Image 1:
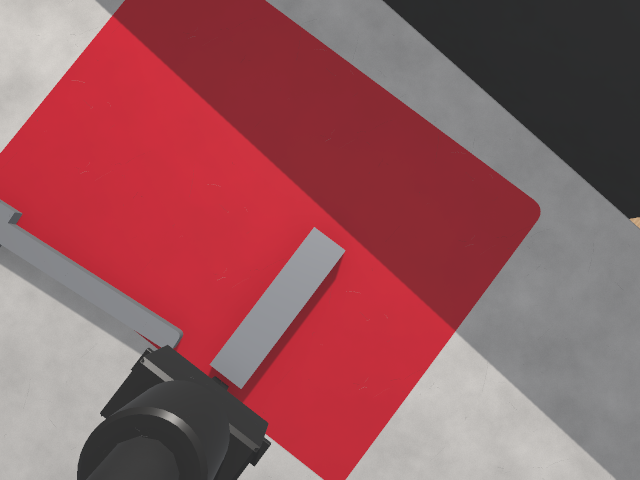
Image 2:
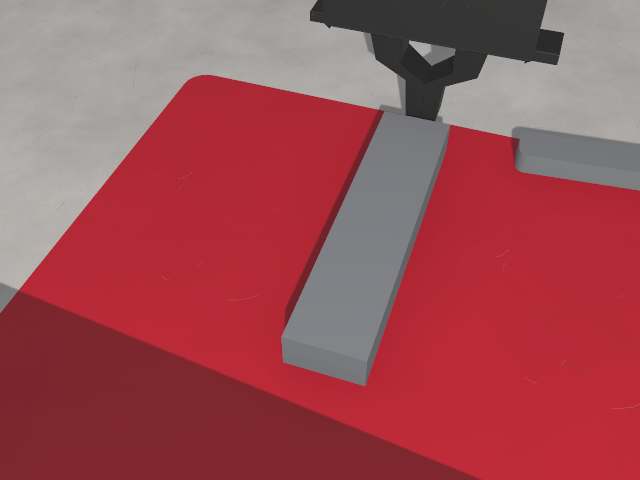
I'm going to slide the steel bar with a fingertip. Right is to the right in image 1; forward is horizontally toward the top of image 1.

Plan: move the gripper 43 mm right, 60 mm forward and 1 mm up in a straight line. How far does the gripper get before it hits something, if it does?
About 7 mm
